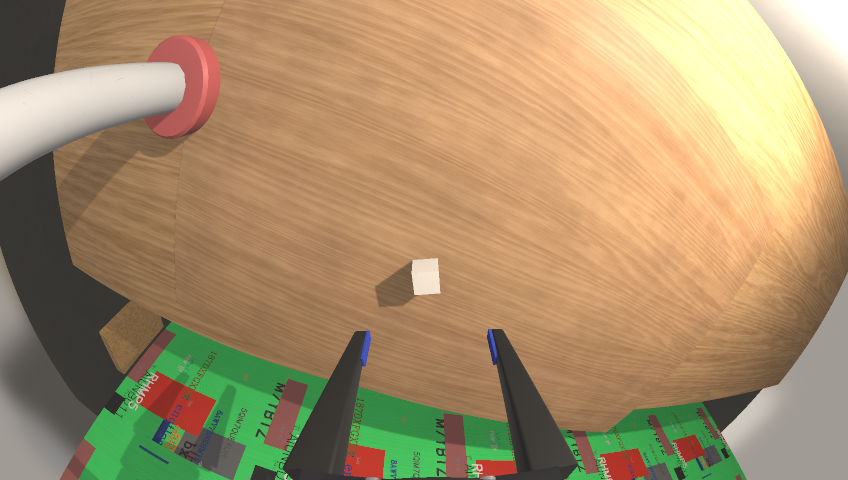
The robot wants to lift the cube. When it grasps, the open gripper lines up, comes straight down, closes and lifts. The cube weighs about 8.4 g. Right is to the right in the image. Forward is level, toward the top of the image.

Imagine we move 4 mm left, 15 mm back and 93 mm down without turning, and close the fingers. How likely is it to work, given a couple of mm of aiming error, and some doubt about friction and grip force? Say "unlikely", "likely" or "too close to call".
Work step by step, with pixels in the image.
Open fingertips: (384, 271) and (462, 270)
Their height above the table: 6 mm
Way in: clear.
The fingers overlap it by 15 mm from their tips.
Width at the pads: 21 mm
Once gripped, the pads press on it head-on.
Weight: about 8.4 g
Center of mass: (426, 276), 2 mm horizontally from the middle of where it's gripped
The pads can hold that.
Answer: likely
